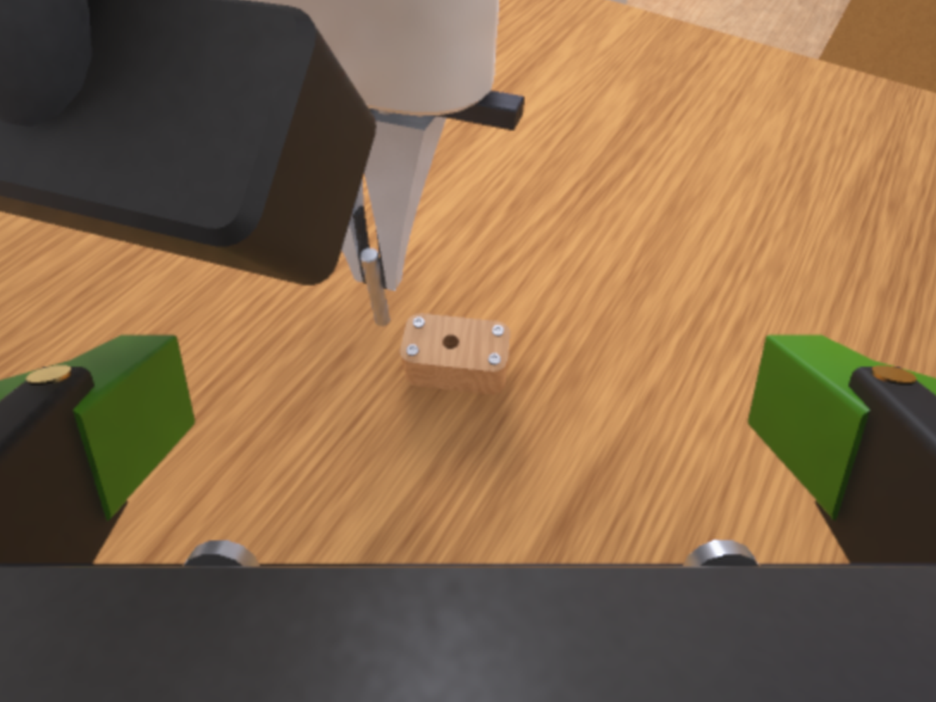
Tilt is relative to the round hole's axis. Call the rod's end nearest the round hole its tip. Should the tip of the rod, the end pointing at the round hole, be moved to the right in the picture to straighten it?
Yes

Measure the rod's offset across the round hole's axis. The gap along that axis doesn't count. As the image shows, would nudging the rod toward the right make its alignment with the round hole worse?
No

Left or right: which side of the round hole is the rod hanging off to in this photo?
left

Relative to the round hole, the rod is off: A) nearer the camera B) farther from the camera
B

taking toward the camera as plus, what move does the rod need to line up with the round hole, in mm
+12 mm

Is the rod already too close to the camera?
No
